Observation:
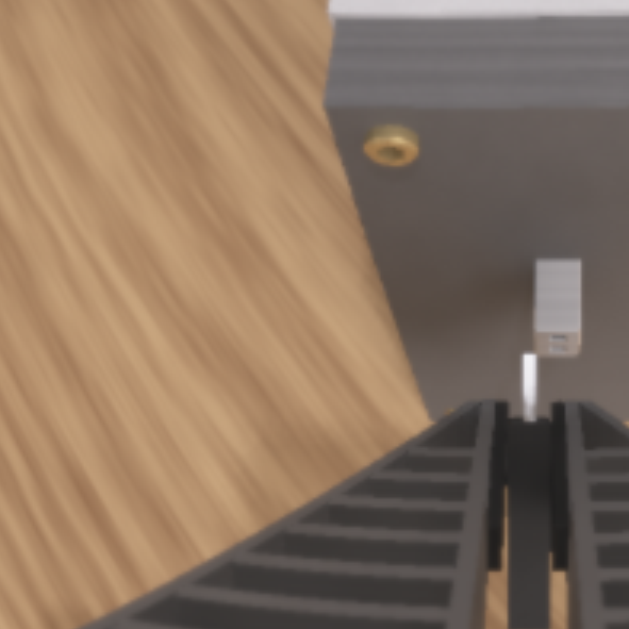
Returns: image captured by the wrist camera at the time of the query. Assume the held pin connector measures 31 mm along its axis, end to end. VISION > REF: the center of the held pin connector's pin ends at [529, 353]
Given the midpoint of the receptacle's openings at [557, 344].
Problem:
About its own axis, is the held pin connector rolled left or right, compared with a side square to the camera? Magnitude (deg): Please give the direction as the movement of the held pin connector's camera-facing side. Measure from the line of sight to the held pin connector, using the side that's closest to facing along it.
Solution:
Can't tell exactly from this view: probably between 23° left and 14° right. I'd look again from closer, or from another side.

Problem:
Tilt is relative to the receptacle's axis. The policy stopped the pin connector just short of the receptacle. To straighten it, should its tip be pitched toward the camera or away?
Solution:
Its tip should be pitched away from the camera.

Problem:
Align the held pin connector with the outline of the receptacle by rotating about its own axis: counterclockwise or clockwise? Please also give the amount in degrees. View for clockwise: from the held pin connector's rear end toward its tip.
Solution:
Unclear from this view: somewhere between 27° clockwise and 9° counterclockwise. A closer look or another angle would help.

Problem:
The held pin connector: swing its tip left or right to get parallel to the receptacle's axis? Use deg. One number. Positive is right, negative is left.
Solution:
1

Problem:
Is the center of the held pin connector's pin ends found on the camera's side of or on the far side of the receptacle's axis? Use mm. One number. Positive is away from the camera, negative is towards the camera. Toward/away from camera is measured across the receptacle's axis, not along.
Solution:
1
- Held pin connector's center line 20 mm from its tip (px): [529, 528]
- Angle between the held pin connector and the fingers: 64°
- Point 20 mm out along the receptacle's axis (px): [556, 519]
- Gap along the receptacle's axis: 1 mm
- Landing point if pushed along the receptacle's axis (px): [529, 346]
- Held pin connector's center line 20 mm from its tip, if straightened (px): [525, 528]
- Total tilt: 20°
